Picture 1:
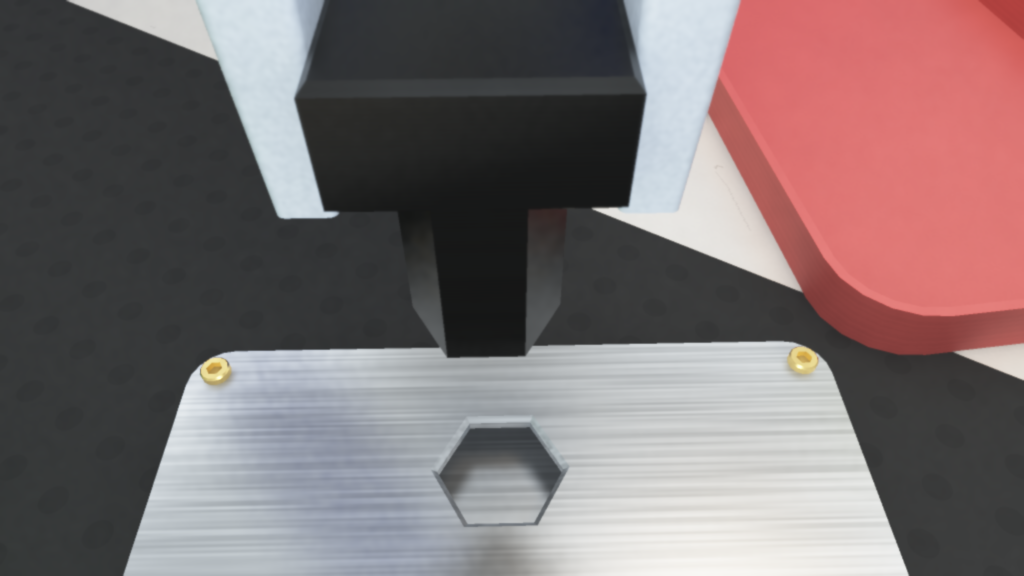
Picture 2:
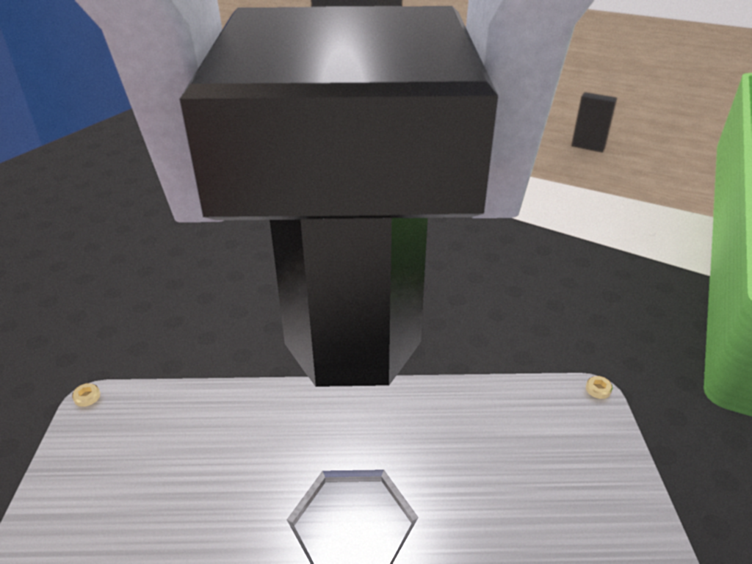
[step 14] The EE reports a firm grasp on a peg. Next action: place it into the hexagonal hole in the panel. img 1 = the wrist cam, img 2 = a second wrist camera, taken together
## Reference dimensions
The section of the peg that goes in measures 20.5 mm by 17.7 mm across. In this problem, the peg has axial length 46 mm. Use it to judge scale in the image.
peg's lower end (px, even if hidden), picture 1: (486, 310)
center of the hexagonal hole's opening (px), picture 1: (500, 468)
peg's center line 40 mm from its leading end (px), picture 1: (475, 53)
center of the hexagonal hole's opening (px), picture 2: (352, 518)
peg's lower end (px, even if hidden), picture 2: (353, 348)
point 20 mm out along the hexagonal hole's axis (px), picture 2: (350, 454)
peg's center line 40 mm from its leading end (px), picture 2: (344, 89)
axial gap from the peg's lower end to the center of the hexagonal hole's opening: 46 mm
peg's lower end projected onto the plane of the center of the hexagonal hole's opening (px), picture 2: (358, 519)
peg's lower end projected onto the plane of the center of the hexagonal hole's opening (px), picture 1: (494, 467)
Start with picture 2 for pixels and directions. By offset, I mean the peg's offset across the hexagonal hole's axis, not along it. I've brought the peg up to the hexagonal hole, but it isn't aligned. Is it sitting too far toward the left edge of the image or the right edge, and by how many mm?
The right edge, 1 mm
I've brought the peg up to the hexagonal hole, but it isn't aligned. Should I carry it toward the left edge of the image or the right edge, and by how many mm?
The left edge, 1 mm
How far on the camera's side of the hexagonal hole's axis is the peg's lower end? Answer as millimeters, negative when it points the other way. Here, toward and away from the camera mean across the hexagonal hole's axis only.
0
